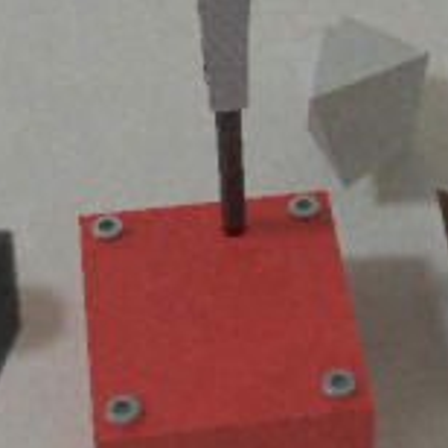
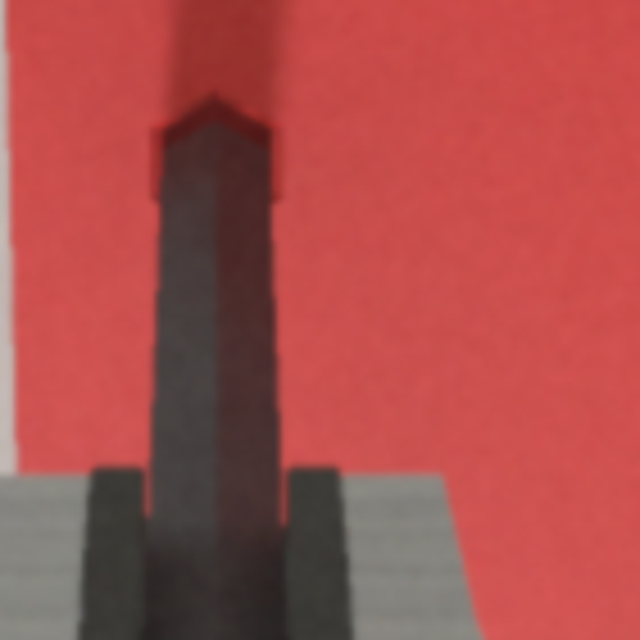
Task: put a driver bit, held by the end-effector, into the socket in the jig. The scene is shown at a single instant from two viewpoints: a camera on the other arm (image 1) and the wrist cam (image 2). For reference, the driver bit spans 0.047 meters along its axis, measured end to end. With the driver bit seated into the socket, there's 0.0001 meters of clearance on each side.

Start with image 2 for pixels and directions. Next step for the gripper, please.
It's lined up and straight, so slide it straight in.

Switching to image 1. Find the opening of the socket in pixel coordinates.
[234, 228]

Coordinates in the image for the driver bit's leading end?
[234, 222]

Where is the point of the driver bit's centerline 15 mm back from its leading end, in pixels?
[231, 166]

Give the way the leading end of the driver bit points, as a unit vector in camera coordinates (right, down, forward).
[-0.03, 0.72, 0.70]

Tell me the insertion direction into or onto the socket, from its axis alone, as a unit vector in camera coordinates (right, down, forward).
[-0.03, 0.72, 0.70]

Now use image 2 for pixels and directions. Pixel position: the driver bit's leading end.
[215, 177]

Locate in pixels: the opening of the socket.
[216, 163]

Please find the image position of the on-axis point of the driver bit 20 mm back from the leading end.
[215, 379]

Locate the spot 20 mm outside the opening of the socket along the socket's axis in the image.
[215, 360]

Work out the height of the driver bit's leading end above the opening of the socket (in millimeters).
1.5 mm

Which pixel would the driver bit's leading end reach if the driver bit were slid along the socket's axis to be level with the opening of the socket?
[215, 164]

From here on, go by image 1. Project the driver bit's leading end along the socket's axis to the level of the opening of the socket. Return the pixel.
[234, 227]

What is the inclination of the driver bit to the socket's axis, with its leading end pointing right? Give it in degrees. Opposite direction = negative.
0.0
